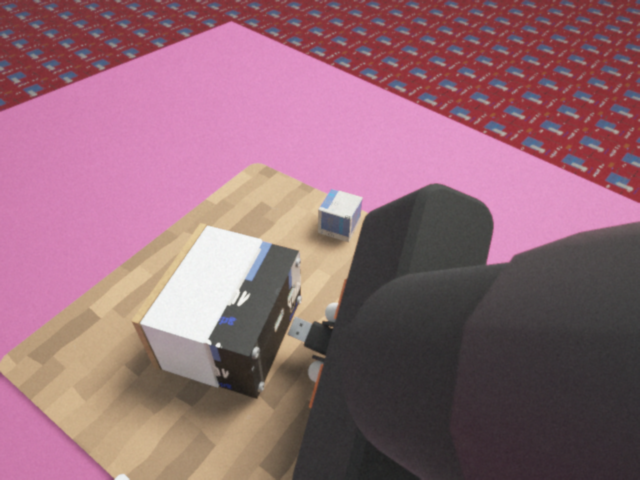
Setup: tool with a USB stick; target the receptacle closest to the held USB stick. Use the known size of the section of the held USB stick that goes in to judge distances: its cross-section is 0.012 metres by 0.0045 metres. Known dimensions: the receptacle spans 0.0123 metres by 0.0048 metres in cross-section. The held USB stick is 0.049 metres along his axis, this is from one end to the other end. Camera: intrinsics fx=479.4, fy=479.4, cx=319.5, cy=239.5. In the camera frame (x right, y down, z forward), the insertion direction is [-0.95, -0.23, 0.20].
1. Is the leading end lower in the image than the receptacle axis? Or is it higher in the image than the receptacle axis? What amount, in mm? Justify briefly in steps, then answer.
Leading end at [291, 325], receptacle at [279, 319]
Gap along the axis ≈ 8.1 mm
Pushed straight in, it lands at [279, 322]
Its miss has a component of 2.1 px down in the image
Scale that way ≈ 1.67 px/mm
Offset = 2.1 / 1.67 = 1.3 mm
Answer: 1.3 mm lower
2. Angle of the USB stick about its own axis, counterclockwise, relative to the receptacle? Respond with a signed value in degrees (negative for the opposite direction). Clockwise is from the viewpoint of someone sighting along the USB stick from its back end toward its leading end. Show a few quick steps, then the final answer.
Across its leading end, its midline runs from [287, 335] to [295, 316]
Matched to the receptacle, that would run from [287, 333] to [296, 318]
So it's rolled about 29° counterclockwise
Answer: 29
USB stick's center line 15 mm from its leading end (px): [313, 335]
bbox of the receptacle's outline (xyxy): [275, 309, 283, 330]
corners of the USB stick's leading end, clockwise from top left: [294, 316], [296, 317], [288, 335], [286, 334]
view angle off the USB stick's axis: 75°
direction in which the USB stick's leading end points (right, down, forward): [-0.90, -0.34, 0.27]
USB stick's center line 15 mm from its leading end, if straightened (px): [315, 332]
